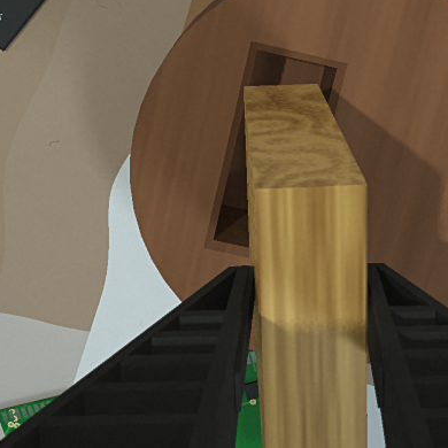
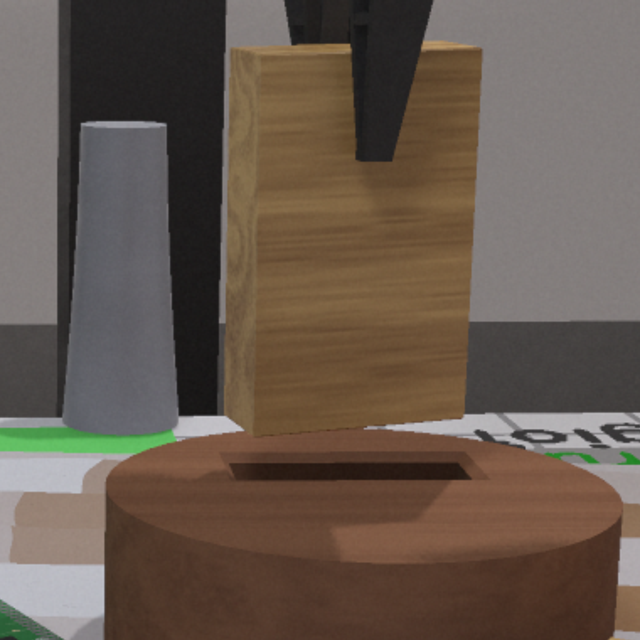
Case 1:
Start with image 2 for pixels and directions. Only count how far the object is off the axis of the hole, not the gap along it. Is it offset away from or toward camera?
Toward
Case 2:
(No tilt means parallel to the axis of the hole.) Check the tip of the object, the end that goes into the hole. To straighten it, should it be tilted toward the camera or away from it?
Toward the camera
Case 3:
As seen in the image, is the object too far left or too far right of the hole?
Too far left
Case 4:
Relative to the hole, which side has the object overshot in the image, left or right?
Left
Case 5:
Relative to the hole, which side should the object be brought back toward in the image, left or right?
Right
